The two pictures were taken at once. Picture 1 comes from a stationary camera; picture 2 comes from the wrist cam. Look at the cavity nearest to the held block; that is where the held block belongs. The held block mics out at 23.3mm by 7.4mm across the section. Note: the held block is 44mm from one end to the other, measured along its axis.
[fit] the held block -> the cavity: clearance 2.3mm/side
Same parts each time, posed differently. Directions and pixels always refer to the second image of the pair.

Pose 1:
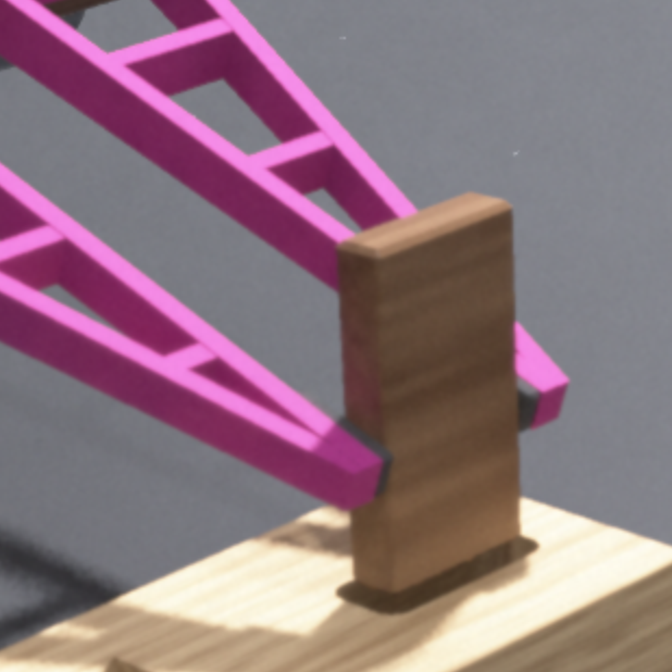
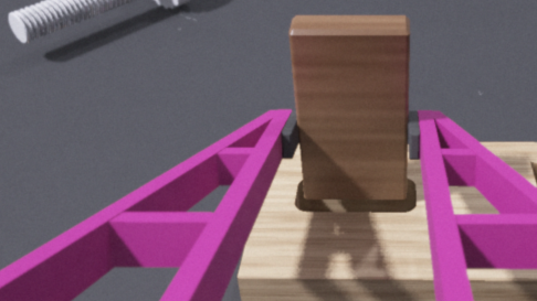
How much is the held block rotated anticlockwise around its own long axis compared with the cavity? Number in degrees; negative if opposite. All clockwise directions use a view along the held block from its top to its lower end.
0
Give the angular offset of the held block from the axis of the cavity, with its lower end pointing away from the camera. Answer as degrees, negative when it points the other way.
0
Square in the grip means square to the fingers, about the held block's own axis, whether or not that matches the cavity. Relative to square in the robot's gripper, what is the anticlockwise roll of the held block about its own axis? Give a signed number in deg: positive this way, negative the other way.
0

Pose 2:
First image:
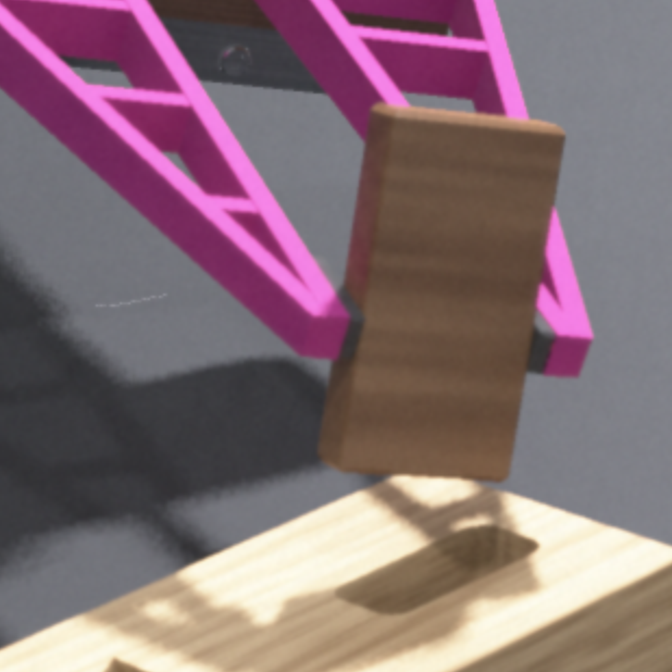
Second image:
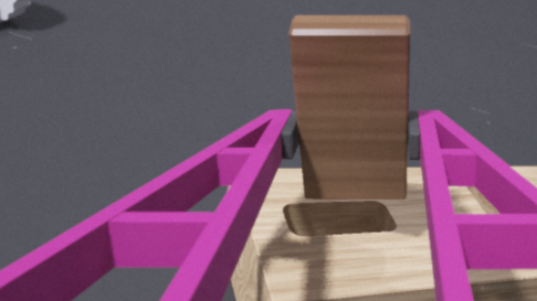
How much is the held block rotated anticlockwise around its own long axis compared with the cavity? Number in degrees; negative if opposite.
-22
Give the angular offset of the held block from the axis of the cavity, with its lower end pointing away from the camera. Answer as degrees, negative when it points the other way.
9
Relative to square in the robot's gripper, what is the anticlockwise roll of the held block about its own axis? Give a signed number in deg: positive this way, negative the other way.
0

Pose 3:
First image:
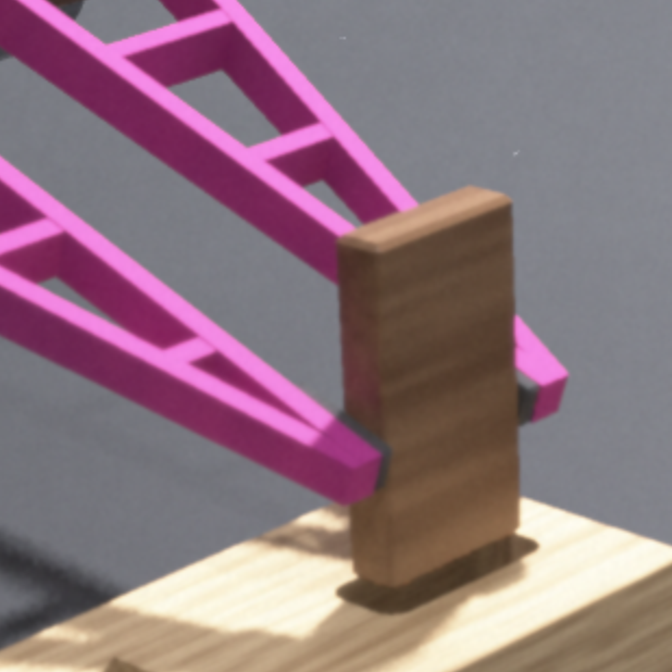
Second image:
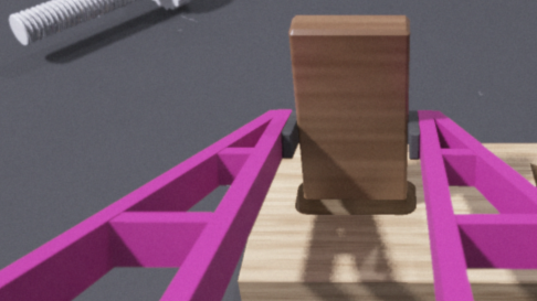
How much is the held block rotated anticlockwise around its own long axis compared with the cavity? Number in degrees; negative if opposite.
0
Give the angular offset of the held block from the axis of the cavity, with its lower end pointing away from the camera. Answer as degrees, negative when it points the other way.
0
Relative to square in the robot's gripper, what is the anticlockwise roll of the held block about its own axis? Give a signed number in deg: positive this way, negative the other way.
0

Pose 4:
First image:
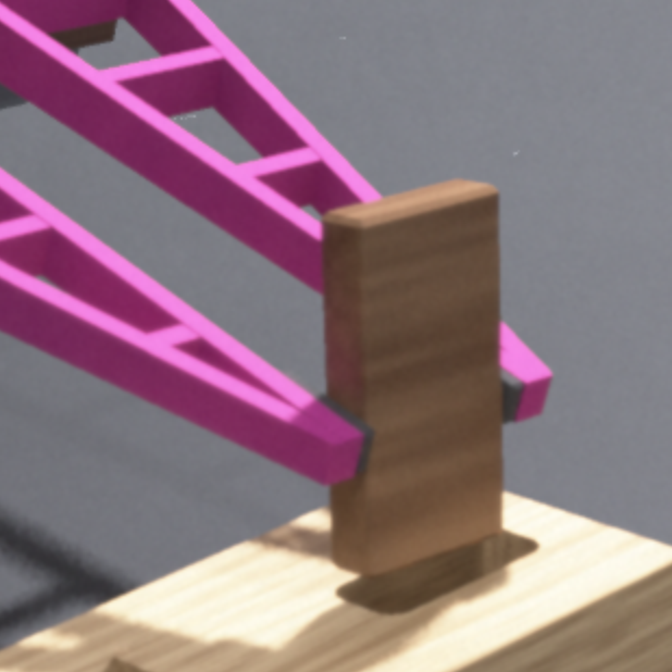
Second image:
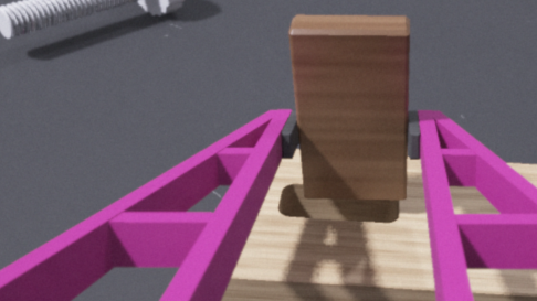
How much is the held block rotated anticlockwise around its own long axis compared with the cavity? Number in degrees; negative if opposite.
-1
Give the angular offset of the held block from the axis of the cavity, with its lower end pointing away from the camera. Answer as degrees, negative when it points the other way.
3
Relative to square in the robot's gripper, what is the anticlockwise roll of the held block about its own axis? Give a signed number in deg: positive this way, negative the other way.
-1

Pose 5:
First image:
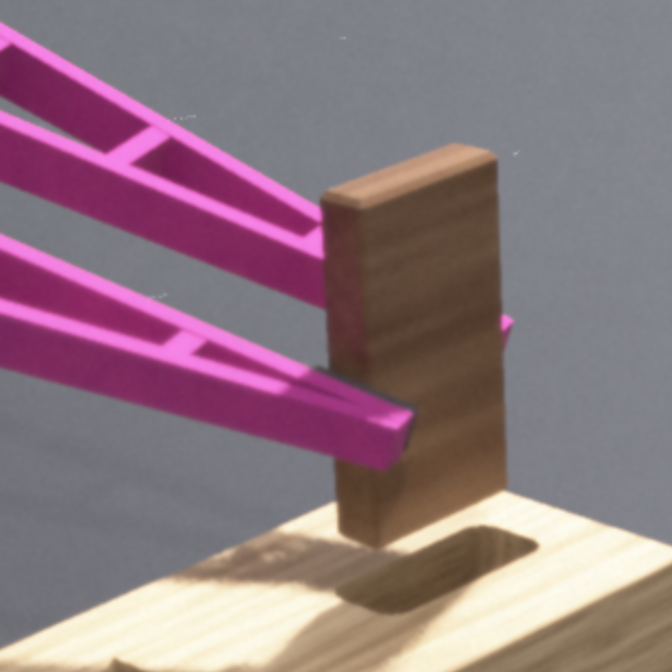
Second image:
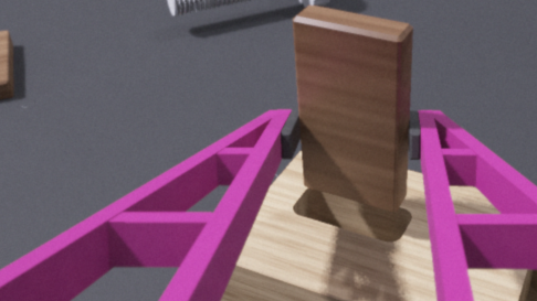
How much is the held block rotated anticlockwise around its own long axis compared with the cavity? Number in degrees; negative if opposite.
0
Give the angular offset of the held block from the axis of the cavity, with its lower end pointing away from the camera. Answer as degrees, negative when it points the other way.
0
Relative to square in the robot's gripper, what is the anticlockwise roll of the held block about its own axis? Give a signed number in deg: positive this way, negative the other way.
-22
